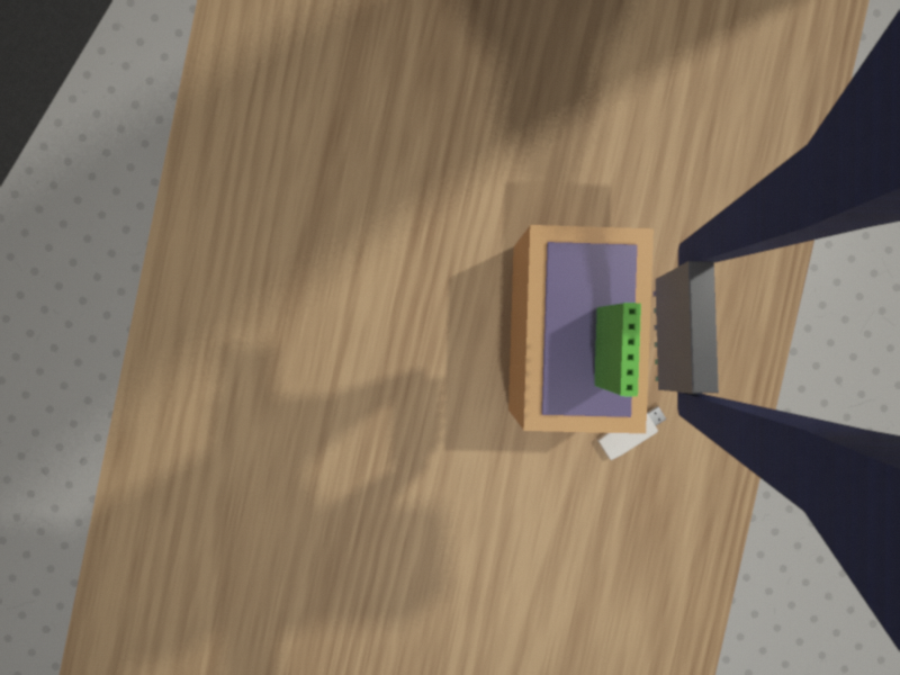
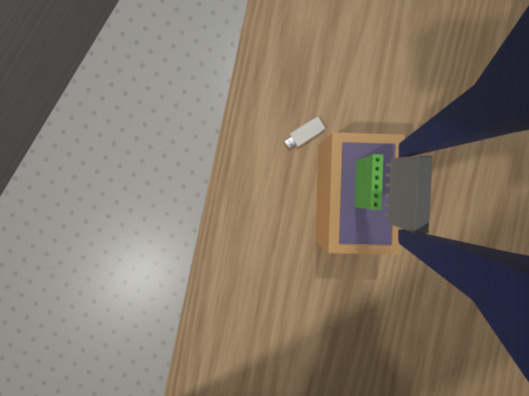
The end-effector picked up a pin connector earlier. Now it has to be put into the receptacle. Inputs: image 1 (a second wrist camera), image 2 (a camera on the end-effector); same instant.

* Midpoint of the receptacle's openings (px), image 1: [631, 349]
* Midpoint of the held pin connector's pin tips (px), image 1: [656, 336]
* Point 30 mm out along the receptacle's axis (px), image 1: [669, 353]
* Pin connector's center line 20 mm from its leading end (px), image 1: [683, 330]
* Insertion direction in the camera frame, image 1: [-0.01, -0.02, 1.00]
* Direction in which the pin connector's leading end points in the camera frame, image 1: [0.04, 0.06, 1.00]
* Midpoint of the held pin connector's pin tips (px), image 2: [387, 189]
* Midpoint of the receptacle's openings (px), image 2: [377, 182]
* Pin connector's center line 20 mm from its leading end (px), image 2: [407, 192]
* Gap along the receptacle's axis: 17.6 mm
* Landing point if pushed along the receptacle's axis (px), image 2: [374, 190]
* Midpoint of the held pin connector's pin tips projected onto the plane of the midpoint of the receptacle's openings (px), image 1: [635, 335]
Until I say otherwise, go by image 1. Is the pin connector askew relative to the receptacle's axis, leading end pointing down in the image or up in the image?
Down
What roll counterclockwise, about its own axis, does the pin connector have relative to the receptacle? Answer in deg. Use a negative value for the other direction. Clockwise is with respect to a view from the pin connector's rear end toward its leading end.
2
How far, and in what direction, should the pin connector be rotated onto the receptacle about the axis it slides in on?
2 degrees clockwise
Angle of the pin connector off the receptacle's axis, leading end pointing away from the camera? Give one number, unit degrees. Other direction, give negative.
4
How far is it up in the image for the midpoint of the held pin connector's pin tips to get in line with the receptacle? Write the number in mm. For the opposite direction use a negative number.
-4.7
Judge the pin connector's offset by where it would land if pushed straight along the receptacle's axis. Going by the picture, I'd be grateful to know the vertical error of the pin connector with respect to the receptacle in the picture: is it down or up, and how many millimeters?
Up, 4.7 mm
